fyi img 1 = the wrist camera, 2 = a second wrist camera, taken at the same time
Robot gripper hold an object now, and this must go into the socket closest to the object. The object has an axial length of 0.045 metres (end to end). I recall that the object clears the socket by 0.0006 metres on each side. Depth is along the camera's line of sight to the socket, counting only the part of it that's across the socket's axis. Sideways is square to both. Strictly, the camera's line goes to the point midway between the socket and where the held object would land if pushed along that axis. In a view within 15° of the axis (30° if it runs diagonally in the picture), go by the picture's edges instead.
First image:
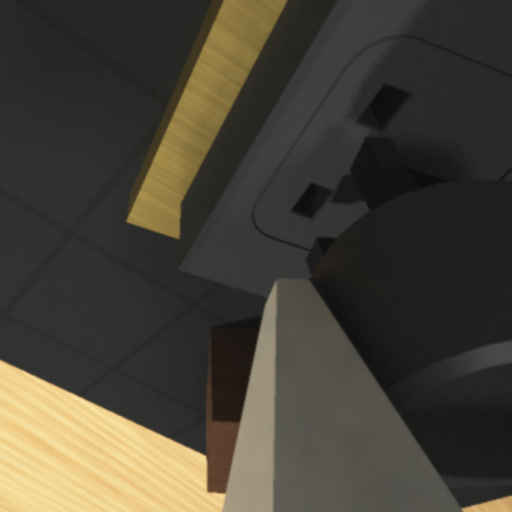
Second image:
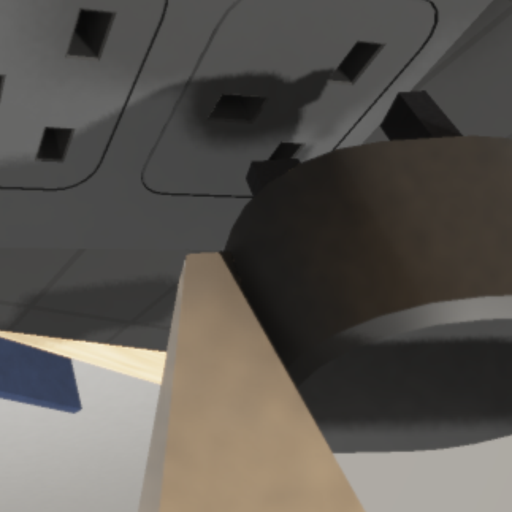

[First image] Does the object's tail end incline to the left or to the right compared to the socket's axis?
Right
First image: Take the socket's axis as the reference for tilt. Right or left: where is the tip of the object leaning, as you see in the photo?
left
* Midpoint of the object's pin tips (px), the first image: (394, 204)
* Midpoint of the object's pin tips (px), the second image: (313, 164)
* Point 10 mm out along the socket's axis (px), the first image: (399, 203)
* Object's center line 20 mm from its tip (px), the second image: (358, 248)
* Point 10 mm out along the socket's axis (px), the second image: (295, 147)
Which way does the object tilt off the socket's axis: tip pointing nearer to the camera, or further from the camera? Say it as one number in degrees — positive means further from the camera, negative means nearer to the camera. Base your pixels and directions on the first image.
-8
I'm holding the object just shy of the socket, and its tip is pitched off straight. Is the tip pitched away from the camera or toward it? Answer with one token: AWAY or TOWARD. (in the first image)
TOWARD
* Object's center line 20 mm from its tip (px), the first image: (437, 287)
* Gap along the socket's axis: 13.1 mm
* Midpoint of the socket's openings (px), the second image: (273, 111)
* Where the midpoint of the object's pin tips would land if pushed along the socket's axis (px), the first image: (377, 165)
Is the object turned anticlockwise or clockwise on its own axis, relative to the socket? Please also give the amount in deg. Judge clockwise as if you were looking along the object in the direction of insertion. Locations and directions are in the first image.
15° anticlockwise
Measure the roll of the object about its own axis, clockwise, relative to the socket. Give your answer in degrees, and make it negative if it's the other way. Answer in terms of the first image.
-15
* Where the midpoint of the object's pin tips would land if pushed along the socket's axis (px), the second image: (283, 116)
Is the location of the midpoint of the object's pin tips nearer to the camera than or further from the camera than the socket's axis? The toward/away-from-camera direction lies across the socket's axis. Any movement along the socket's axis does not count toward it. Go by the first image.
Nearer
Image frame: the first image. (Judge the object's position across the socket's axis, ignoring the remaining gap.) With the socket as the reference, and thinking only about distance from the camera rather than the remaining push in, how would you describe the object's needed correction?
Further from the camera
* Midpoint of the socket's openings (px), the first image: (387, 174)
